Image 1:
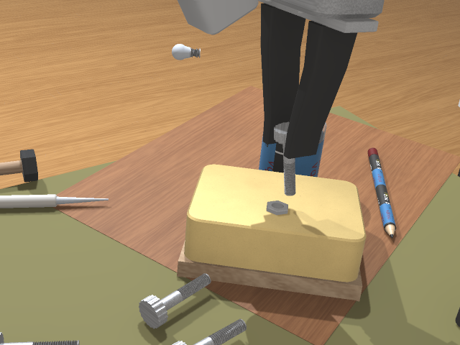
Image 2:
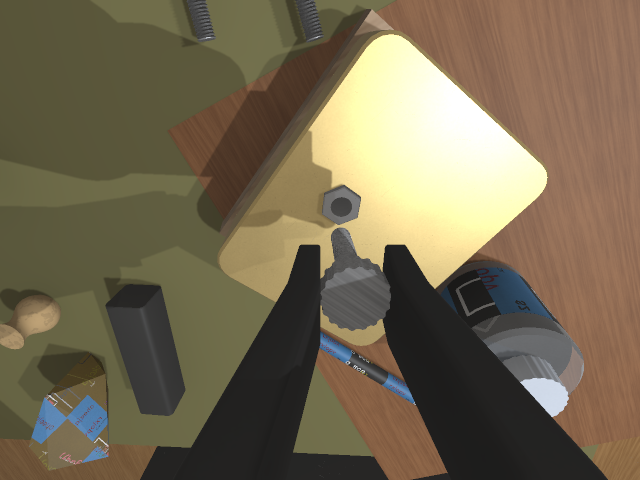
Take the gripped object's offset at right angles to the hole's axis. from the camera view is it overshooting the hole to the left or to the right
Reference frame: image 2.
to the left
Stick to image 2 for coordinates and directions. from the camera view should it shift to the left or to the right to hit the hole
to the right
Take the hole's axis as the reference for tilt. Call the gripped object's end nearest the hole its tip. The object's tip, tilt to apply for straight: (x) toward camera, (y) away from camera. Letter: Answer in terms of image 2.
x
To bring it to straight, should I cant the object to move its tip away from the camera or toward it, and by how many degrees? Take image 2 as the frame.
Tip toward the camera, 9°
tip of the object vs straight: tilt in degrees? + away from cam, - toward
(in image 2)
+9°
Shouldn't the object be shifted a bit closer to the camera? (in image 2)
Yes
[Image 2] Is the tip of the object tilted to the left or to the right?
The tip is tilted to the left.
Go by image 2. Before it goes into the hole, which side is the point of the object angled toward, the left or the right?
It's angled toward the left.
